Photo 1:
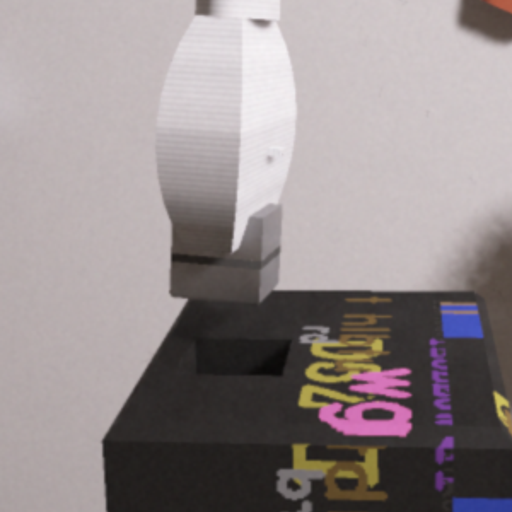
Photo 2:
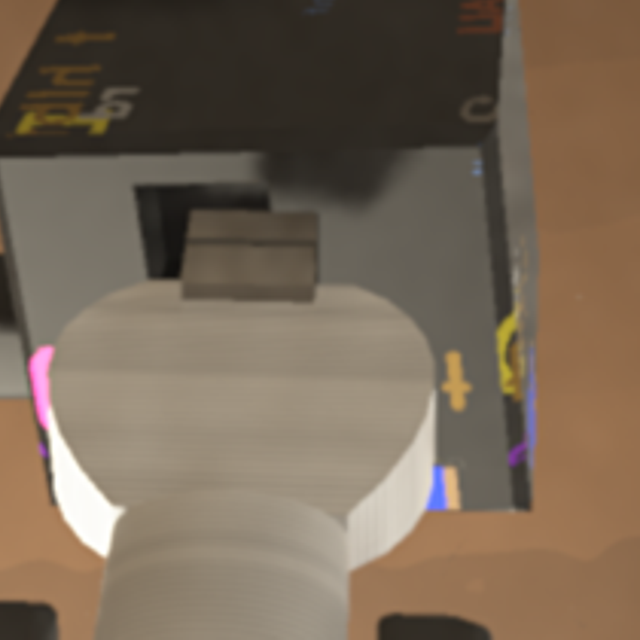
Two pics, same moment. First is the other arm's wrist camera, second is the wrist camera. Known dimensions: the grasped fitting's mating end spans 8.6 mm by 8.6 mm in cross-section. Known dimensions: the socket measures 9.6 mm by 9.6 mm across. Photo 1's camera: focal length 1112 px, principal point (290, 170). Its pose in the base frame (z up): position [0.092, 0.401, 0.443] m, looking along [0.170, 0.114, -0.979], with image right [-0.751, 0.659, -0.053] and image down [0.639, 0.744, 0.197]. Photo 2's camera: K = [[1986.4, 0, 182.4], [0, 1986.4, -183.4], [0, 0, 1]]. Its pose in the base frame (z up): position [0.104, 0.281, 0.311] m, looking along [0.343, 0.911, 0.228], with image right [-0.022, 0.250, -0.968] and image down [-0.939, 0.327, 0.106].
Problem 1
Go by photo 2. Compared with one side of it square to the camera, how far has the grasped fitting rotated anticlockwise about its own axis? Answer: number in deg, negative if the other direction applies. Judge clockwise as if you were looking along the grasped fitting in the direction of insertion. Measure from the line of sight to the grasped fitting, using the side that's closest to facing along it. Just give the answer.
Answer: 6
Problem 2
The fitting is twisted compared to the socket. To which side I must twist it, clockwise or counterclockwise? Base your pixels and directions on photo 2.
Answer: Counterclockwise
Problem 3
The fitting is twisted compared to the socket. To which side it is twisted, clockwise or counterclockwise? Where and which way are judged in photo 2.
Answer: Clockwise
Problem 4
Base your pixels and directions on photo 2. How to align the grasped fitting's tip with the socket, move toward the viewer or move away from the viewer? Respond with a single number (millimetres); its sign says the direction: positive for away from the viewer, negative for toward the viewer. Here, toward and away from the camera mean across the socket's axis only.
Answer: 3.0
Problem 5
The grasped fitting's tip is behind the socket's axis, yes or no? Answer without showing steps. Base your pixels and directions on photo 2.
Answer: No
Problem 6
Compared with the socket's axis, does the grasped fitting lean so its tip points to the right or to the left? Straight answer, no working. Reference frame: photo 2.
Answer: Left
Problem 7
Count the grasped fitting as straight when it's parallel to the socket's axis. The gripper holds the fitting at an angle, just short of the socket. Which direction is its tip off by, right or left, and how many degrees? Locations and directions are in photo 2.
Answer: Left, 6 degrees
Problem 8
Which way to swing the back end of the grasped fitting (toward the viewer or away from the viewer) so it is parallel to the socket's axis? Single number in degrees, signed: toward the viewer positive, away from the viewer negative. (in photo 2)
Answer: 2
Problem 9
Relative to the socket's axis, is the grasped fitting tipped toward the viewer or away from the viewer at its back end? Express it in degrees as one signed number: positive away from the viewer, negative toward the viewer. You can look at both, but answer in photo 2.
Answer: 2
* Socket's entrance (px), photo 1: (236, 354)
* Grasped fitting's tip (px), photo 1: (225, 291)
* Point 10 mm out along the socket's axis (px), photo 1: (232, 251)
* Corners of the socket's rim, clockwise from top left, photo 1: (194, 336), (292, 337), (281, 375), (175, 373)
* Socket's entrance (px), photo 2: (208, 242)
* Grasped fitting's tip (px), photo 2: (256, 260)
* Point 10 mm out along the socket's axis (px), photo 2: (183, 323)
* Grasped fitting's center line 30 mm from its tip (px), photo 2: (224, 589)
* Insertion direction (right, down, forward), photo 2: [0.18, -0.35, 0.92]
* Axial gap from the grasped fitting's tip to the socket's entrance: 4.7 mm
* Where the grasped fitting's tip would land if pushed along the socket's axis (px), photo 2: (265, 223)
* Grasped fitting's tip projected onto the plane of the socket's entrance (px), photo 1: (227, 338)
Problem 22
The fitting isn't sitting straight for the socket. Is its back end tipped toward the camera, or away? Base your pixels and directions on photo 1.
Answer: Away
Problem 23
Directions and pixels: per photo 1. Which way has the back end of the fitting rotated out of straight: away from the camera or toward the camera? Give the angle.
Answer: Away from the camera, 4°
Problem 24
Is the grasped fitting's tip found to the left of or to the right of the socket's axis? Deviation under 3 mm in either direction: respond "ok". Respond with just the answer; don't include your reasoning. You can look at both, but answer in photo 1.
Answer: ok
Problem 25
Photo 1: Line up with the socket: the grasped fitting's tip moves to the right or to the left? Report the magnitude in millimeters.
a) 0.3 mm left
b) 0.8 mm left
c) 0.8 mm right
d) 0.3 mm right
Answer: c
